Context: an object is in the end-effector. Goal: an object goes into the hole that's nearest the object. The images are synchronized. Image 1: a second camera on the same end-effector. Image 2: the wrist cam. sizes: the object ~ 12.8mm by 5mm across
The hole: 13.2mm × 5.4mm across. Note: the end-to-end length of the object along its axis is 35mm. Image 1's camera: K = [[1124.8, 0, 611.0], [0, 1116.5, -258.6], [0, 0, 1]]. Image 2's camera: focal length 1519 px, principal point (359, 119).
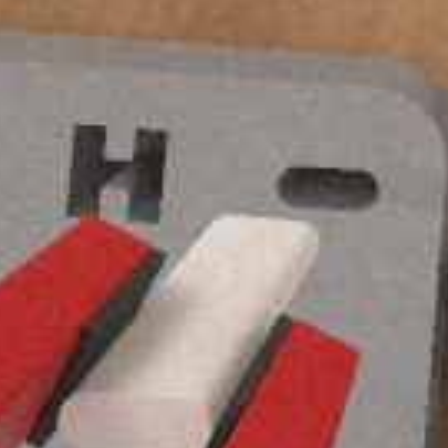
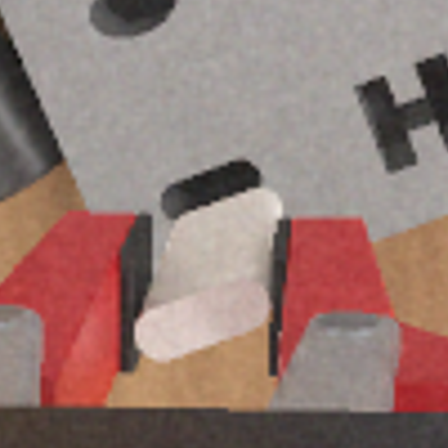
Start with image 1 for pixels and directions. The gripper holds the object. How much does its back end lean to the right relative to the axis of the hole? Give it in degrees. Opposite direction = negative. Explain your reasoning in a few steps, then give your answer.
Tip at (263, 239)
30 mm back along its center line: (158, 390)
If it were straight, that would be at (165, 377)
The difference has a component of 6.7 px to the left
At about 11.46 px/mm, that's 6.7 / 11.46 = 0.6 mm
Its back end leans asin(0.6 / 30) = 1° that way, so its tip points to the right
Answer: -1

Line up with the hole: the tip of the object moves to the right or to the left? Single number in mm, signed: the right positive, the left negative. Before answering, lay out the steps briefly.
Tip at (263, 239), hole at (328, 188)
Gap along the axis ≈ 16.8 mm
Pushed straight in, it lands at (301, 187)
Its miss has a component of 26.7 px to the left
Scale that way ≈ 7.76 px/mm
Offset = 26.7 / 7.76 = 3.4 mm
Answer: 3.4

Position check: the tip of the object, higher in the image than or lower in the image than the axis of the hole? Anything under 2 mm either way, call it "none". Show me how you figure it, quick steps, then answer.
Tip at (263, 239), hole at (328, 188)
Gap along the axis ≈ 16.8 mm
Pushed straight in, it lands at (301, 187)
Its miss has a component of 1.7 px toward the top of the picture
Scale that way ≈ 7.77 px/mm
Offset = 1.7 / 7.77 = 0.2 mm
Answer: none

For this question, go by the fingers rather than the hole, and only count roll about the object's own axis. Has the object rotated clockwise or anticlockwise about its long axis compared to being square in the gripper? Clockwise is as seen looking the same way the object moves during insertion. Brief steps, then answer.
Across its tip, its midline runs from (208, 234) to (318, 244)
Square in the fingers, that would run from (214, 214) to (313, 264)
So it's rolled about 22° anticlockwise
Answer: Anticlockwise

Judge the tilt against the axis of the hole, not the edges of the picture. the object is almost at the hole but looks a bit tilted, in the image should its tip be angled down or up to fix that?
its tip should be angled down.
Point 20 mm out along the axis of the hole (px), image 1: (286, 253)
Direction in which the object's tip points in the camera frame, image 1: [0.00, 0.00, 1.00]
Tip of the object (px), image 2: (227, 221)
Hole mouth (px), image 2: (210, 191)
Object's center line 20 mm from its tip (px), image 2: (214, 272)
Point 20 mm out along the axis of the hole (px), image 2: (197, 241)
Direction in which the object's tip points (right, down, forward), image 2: [-0.02, -0.19, 0.98]
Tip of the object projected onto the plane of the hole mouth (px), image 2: (236, 181)
